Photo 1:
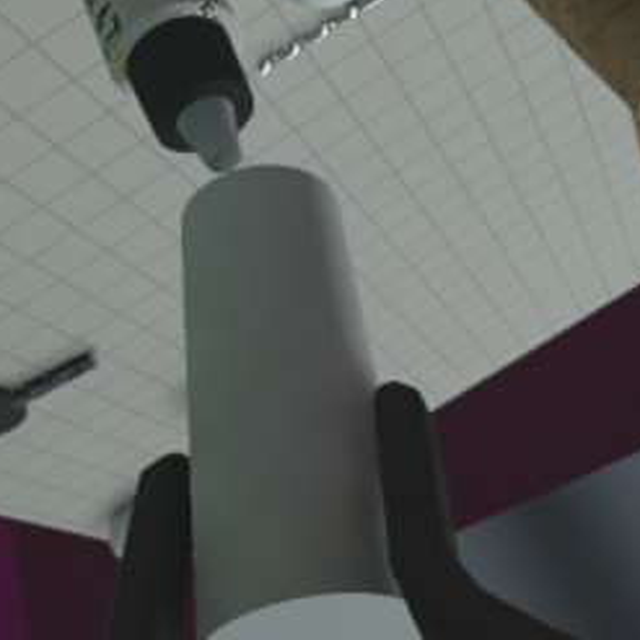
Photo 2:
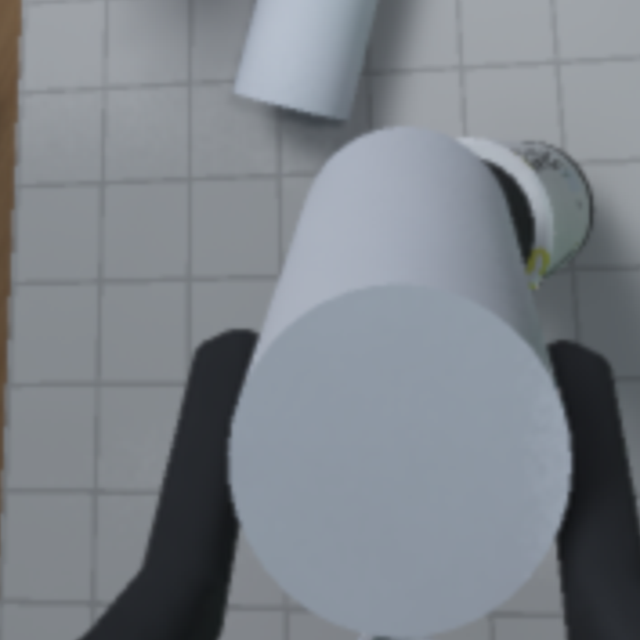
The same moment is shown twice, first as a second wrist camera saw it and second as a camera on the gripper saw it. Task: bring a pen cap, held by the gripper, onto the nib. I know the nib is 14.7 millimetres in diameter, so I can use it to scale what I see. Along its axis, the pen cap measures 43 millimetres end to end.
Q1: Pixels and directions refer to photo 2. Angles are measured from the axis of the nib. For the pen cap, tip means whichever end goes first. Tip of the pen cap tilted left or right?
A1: Left
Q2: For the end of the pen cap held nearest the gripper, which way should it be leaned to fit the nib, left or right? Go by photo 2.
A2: left
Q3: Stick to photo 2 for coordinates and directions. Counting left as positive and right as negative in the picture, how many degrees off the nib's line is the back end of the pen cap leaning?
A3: -11°
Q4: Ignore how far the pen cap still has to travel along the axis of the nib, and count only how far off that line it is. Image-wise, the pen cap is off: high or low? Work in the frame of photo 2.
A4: High
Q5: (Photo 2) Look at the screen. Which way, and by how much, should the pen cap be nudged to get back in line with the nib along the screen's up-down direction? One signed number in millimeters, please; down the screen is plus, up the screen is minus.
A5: +1.0 mm
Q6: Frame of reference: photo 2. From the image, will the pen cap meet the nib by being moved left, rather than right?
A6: No
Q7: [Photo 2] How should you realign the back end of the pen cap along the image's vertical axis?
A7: Tilt it up
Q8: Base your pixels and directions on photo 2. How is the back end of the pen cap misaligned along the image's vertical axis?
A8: Tilted down
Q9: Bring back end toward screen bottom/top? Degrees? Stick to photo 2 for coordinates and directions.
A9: Toward screen top, 12°
